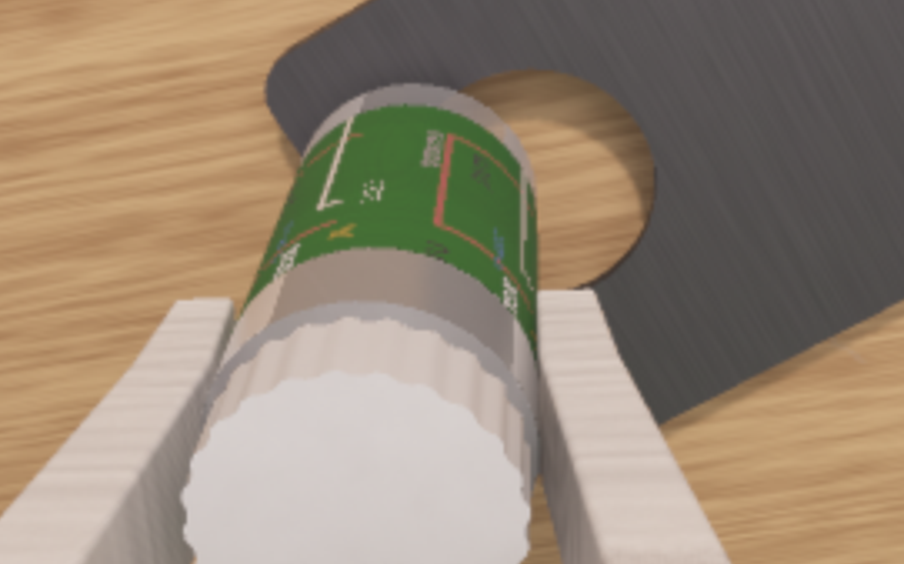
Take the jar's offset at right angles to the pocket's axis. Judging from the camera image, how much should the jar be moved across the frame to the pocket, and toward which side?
18.5 mm toward the right
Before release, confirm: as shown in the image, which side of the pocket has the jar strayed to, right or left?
Left
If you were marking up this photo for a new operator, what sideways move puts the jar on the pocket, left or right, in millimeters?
Right, 18.5 mm
